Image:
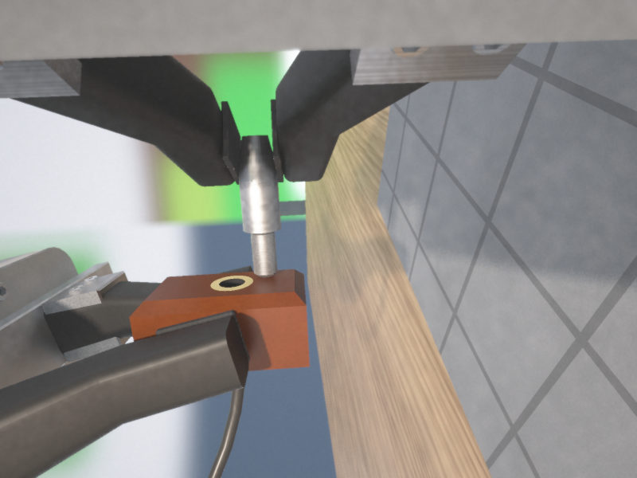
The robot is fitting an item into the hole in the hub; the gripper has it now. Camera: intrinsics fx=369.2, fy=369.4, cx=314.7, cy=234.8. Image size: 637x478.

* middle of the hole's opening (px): (232, 282)
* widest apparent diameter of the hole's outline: 26 px
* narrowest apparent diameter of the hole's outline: 9 px
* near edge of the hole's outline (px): (232, 287)
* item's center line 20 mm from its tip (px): (259, 189)
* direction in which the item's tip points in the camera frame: [0.04, 0.97, 0.23]
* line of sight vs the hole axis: 70°
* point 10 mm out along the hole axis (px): (227, 240)
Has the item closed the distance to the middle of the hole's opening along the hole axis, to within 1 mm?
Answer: yes
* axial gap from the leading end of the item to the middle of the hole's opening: 0.000 m
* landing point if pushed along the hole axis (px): (266, 276)
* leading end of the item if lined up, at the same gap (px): (232, 281)
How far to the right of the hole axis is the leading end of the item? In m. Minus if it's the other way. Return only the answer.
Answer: +0.008
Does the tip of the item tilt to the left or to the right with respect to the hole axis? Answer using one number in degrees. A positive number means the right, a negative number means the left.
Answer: 0
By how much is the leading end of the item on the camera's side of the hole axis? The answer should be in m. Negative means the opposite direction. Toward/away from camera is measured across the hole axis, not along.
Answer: -0.002
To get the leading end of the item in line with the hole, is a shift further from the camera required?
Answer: no
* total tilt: 0°
